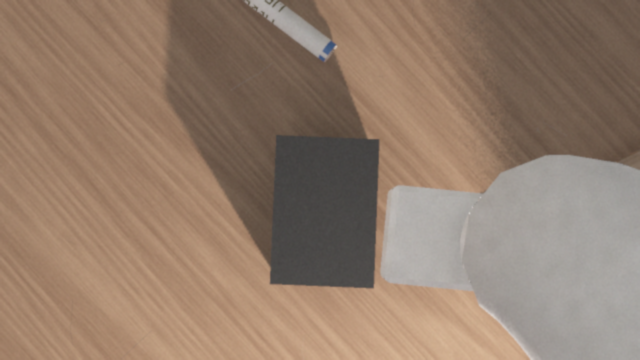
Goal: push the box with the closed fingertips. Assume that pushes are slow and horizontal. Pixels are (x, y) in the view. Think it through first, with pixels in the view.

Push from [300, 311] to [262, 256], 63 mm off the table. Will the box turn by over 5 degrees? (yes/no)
Center of mass: [324, 212]
Looking along the push, its line passes 52 mm left of the center of mass.
Pushing on the left turns it clockwise.
Answer: yes
